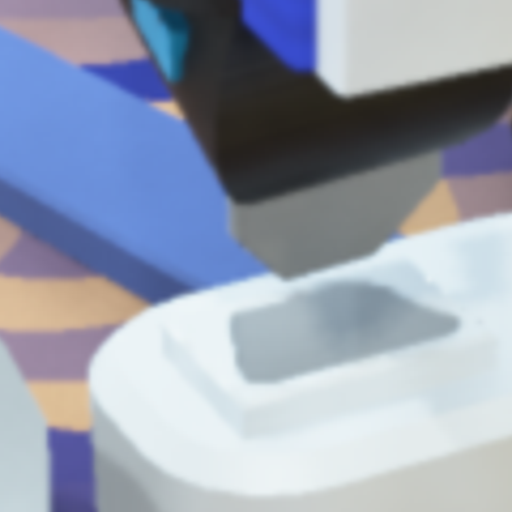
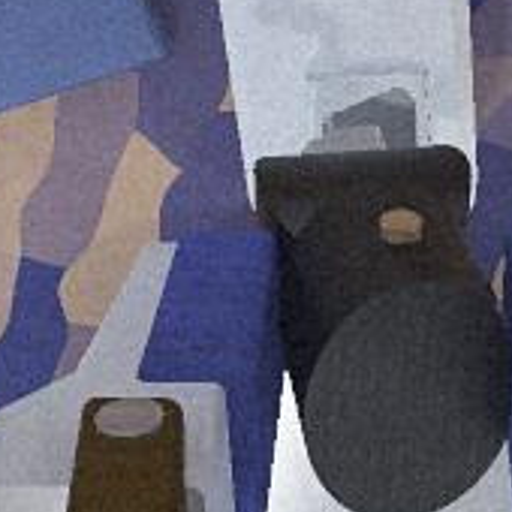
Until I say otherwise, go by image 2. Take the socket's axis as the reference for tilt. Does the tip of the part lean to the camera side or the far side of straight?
It leans to the camera side, by 5°.

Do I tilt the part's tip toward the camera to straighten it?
No.

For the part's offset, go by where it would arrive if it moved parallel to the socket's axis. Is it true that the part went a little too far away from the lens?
No

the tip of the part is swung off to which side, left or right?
left

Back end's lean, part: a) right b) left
a

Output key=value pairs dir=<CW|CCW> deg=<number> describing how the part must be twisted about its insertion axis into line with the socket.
dir=CCW deg=6

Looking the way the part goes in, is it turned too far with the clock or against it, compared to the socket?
With it

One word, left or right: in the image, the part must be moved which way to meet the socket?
right

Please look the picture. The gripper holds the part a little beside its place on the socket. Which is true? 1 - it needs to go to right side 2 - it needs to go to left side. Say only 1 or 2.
1
